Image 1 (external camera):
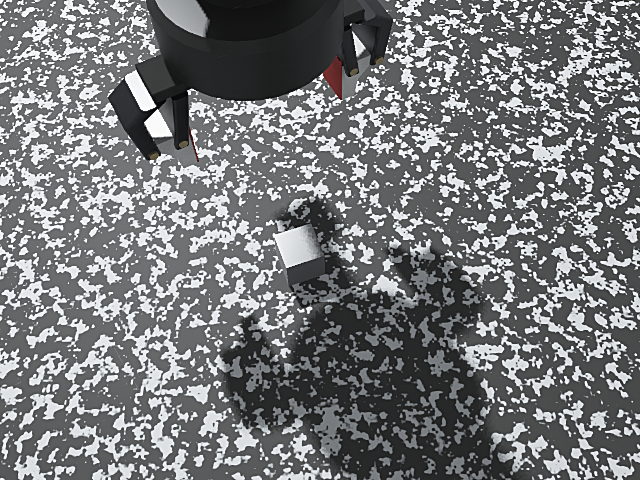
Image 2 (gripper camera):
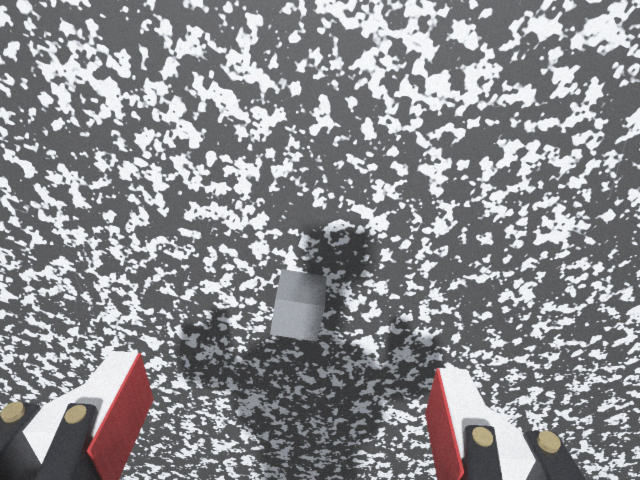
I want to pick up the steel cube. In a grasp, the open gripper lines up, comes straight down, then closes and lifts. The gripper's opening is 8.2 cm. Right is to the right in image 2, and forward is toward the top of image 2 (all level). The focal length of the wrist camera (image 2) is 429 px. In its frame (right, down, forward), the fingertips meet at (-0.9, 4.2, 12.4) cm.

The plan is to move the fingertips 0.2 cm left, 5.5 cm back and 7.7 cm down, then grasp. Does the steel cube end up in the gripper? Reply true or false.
true
